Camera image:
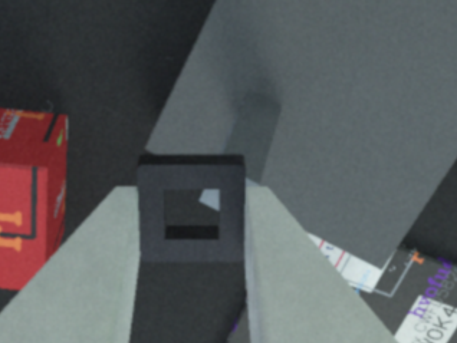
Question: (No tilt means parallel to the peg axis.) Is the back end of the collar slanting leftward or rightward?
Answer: It slants rightward.
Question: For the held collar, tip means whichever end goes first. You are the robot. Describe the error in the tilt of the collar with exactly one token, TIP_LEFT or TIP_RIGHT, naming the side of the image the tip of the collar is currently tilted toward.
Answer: TIP_LEFT
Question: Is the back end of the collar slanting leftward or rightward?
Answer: It slants rightward.
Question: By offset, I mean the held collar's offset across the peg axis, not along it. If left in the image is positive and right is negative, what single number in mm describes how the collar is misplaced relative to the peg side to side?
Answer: +5 mm
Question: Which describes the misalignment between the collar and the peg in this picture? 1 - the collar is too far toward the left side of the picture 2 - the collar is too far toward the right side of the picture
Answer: 1
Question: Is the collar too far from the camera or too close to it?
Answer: Too close to the camera, by 3 mm.
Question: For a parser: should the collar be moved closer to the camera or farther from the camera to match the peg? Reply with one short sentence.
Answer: It should be moved farther from the camera.
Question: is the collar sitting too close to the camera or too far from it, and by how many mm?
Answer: too close to the camera, 3 mm
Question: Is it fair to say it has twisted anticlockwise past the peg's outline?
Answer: Yes
